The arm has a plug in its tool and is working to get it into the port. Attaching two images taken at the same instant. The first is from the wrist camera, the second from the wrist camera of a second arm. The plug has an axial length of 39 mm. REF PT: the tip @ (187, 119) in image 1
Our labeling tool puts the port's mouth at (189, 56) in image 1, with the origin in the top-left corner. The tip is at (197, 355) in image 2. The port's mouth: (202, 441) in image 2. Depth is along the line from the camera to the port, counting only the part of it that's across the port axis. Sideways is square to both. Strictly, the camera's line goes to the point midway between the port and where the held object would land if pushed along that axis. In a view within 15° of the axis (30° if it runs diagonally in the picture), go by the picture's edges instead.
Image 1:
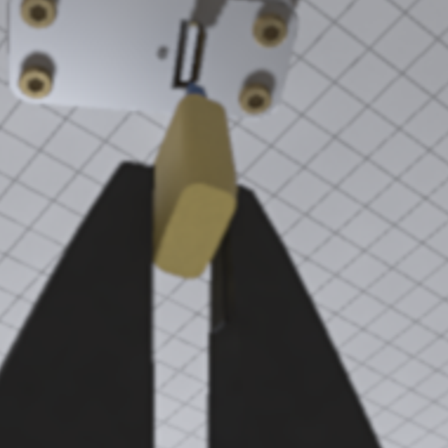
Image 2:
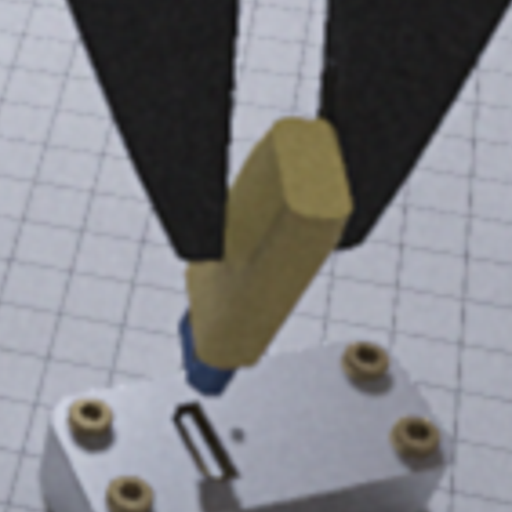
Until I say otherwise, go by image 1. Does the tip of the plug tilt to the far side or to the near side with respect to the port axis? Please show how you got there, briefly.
If it were straight, the plug would be seen about 34° from end-on
It's seen about 24° from end-on
Its tail end leans 34 - 24 = 10° to the near side, so its tip points to the far side
Final answer: Far side
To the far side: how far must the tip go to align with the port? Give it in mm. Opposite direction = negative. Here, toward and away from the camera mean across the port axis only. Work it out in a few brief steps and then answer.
Image 1: tip at (187, 119), port at (189, 56)
Image 2: tip at (197, 355), port at (202, 441)
Let g be the gap along the axis, d the offset away from image 1's camera, and s the offset to the right in image 1
s ≈ -2.1 mm
In image 1 it looks 11.1 mm out along the axis: 0.5 g + 0.87 d + 0.01 s = 11.1
In image 2 it looks -4.2 mm across the axis (right is positive): -0.78 d - 0.62 s = -4.2
Solving: g = 10.0 mm, d = 7.1 mm
Final answer: -7.1
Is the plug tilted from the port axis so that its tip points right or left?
Right
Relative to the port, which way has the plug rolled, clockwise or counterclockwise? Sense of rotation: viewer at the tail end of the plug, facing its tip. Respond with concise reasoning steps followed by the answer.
Across its tip, its midline runs from (175, 115) to (199, 123)
Matched to the port, that would run from (175, 117) to (199, 120)
So it's rolled about 14° clockwise
Final answer: Clockwise
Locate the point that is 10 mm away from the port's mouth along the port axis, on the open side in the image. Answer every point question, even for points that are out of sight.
(194, 84)
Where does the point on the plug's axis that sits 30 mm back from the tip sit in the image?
(192, 201)
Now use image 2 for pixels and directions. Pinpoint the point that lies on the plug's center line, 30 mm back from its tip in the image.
(281, 214)
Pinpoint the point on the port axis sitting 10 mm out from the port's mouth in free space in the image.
(217, 394)
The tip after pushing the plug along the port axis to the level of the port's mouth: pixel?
(182, 403)
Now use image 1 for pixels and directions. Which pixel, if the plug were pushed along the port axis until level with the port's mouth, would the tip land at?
(183, 89)
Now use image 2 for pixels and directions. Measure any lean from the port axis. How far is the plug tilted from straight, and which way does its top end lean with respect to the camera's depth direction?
5 degrees, top end toward the camera
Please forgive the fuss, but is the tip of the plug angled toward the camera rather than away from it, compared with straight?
No
